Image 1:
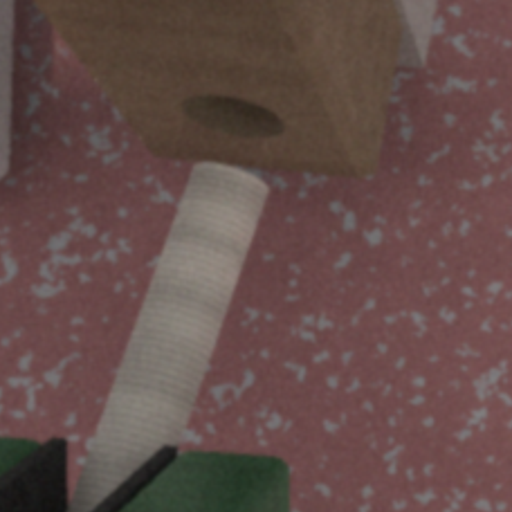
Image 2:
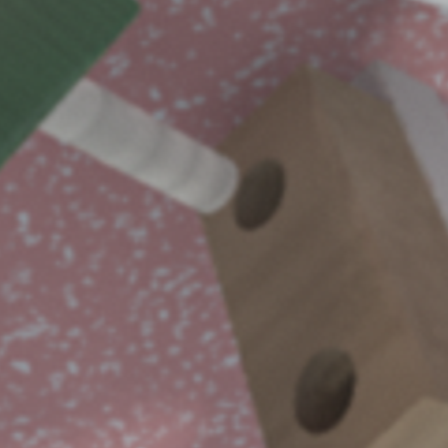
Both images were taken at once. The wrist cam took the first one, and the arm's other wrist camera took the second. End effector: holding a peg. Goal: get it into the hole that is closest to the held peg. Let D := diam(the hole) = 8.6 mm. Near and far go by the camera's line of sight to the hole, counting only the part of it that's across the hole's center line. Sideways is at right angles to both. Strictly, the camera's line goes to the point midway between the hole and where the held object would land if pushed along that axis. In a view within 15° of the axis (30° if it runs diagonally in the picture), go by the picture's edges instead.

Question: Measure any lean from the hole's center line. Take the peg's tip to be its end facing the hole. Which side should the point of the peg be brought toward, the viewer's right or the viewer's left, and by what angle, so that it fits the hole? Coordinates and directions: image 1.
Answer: The viewer's left, 6°

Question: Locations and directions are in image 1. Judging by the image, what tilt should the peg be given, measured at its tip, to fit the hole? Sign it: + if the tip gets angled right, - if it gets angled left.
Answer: -6°

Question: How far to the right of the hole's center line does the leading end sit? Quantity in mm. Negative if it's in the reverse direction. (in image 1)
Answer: +0.9
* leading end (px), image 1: (231, 178)
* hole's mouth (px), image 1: (233, 117)
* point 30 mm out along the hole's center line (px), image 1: (158, 449)
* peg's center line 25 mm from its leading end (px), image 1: (132, 454)
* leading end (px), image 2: (215, 185)
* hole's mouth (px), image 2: (259, 194)
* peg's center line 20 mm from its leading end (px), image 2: (81, 113)
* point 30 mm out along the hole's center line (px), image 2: (36, 108)
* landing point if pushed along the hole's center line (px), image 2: (253, 200)
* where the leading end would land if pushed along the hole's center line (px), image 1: (244, 118)
